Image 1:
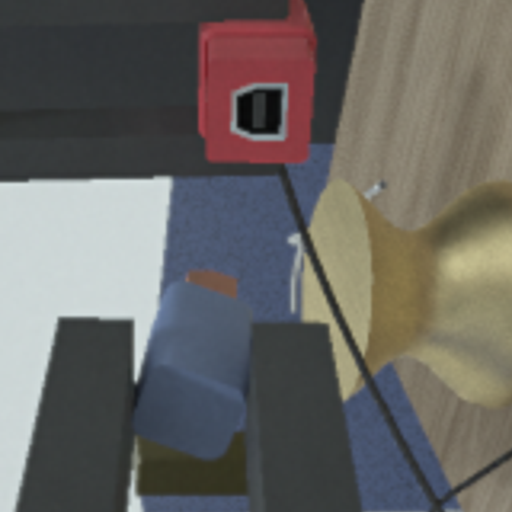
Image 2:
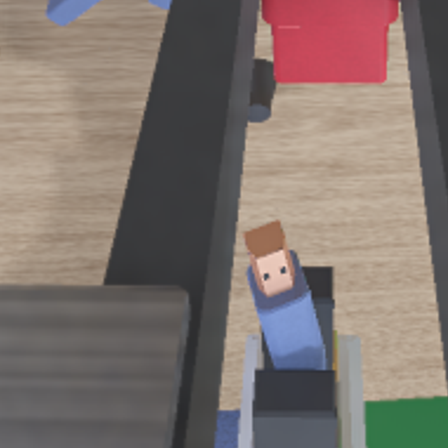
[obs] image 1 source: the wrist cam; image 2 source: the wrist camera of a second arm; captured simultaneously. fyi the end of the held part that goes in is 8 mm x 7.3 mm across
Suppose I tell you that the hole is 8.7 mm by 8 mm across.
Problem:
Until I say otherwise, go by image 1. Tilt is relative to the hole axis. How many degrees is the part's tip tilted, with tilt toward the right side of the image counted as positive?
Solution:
3°

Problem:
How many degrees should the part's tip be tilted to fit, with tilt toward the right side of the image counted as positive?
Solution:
-3°

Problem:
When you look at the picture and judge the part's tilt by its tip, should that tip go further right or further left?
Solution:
The tip should go further left.

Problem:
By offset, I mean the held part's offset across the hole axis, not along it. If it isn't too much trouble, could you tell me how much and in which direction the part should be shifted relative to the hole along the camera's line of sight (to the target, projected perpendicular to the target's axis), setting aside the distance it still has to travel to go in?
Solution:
13 mm toward the camera

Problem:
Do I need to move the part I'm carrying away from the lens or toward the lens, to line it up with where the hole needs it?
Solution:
I need to move it toward the lens.

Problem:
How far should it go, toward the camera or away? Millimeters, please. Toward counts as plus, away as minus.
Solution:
+13 mm

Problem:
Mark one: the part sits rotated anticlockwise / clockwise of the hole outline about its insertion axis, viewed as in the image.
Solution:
clockwise

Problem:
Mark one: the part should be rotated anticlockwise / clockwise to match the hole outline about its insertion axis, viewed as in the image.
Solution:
anticlockwise

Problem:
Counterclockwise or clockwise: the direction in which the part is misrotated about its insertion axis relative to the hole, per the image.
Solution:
clockwise

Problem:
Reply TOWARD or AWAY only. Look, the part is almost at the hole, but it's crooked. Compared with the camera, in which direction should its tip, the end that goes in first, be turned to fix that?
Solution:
TOWARD

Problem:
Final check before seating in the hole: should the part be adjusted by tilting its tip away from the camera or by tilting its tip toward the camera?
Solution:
It should be adjusted by tilting its tip 9° toward the camera.

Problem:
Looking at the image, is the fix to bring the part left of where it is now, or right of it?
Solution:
The fix is to bring it right.
